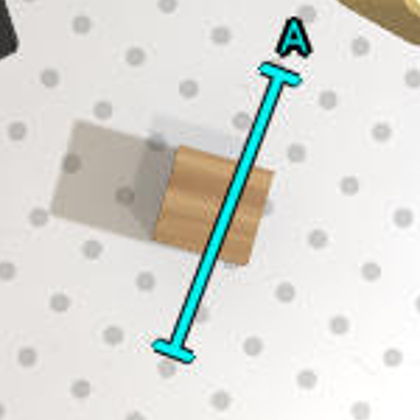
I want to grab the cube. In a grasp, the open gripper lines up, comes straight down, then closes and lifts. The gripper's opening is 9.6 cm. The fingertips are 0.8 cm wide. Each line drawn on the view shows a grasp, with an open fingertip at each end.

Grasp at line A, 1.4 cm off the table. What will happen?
It's held firmly, and lifts cleanly.
